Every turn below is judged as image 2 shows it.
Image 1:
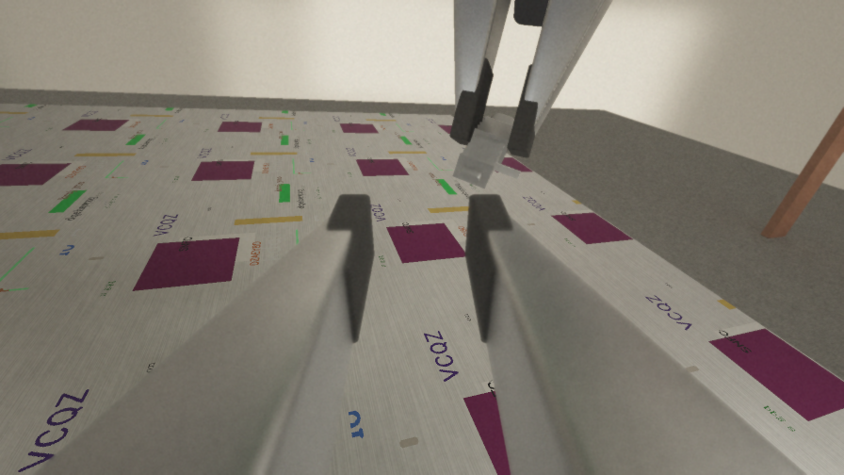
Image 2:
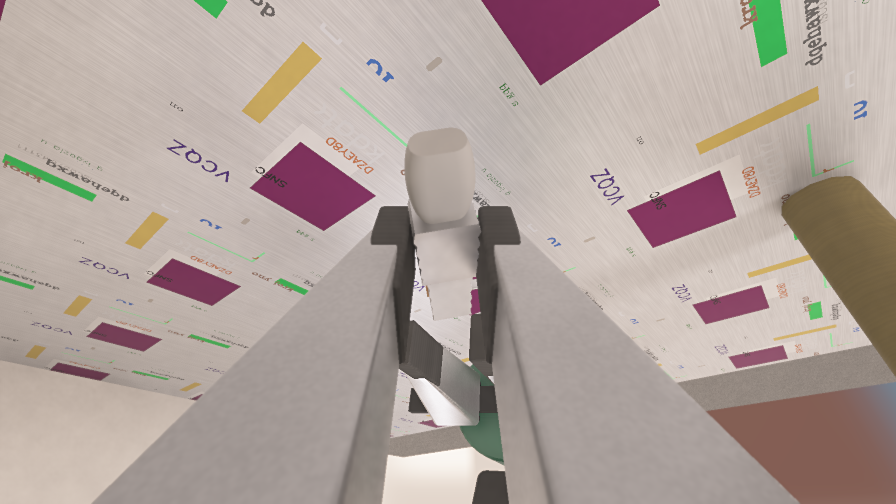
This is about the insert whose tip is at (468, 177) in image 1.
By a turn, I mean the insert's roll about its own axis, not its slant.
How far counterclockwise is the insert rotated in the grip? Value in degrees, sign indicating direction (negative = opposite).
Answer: 10
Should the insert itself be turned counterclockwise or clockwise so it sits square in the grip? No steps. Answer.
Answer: clockwise
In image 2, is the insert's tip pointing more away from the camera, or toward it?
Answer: away
